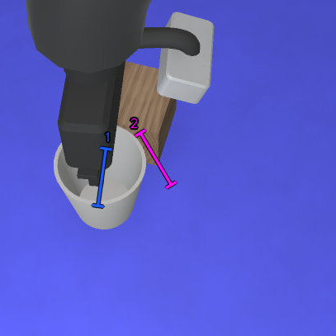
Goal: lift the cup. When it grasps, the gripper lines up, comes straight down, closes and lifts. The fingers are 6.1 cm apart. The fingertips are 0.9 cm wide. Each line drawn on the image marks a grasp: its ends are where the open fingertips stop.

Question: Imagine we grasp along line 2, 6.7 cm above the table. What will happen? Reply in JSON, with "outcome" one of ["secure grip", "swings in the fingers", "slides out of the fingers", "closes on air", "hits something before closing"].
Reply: {"outcome": "closes on air"}
